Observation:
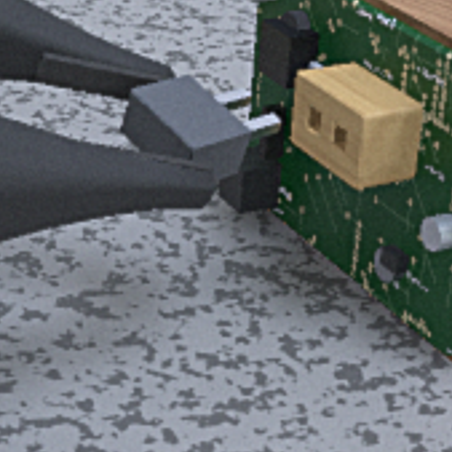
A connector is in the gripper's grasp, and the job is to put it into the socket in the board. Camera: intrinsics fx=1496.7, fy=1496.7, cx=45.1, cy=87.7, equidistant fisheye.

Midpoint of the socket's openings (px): (325, 129)
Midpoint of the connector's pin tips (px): (260, 109)
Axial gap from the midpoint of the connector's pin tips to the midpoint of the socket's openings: 6.9 mm
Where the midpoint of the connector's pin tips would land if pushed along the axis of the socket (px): (293, 104)

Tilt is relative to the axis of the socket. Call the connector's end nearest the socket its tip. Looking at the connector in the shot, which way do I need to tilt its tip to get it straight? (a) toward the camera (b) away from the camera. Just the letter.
a

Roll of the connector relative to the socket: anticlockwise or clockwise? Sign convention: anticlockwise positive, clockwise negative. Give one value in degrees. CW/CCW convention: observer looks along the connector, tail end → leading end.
-16

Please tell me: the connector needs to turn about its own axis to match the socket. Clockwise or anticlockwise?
Anticlockwise

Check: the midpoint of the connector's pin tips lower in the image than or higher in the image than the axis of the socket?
Higher
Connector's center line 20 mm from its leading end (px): (175, 134)
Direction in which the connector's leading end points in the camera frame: [0.80, -0.20, 0.57]

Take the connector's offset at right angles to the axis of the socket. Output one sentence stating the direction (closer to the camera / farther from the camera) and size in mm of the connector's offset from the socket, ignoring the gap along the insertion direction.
The connector is 9.2 mm farther from the camera.

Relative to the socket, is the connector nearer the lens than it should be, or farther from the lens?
Farther

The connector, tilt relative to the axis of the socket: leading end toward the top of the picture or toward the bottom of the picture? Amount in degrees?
Up, 5°

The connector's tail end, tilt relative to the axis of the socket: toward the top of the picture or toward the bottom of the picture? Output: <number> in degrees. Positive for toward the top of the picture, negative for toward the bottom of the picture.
-5
